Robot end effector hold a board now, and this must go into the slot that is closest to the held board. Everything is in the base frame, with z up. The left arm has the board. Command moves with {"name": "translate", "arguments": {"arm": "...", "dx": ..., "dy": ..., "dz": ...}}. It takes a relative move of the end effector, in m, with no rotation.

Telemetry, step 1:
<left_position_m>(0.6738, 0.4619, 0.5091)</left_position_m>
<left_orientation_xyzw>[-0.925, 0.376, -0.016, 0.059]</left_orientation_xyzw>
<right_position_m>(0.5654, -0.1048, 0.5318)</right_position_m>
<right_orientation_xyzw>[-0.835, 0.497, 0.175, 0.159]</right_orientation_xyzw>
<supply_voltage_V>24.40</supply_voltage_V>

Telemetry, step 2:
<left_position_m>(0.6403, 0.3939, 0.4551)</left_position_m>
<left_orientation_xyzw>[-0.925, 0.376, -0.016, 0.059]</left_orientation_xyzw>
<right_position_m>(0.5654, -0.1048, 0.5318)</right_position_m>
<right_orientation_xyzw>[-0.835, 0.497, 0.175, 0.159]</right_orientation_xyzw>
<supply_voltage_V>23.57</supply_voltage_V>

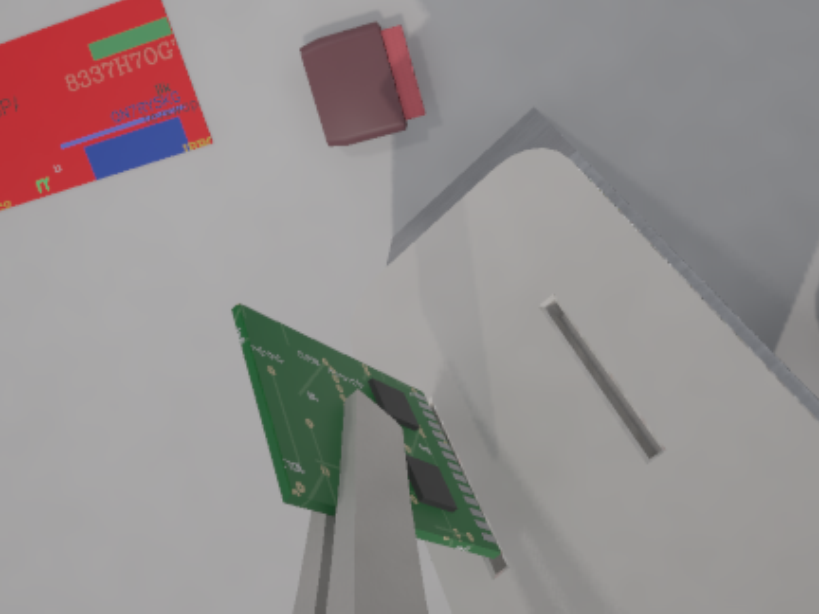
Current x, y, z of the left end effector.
(0.6403, 0.3939, 0.4551)
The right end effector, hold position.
{"name": "translate", "arguments": {"arm": "right", "dx": 0.0000, "dy": 0.0000, "dz": 0.0000}}
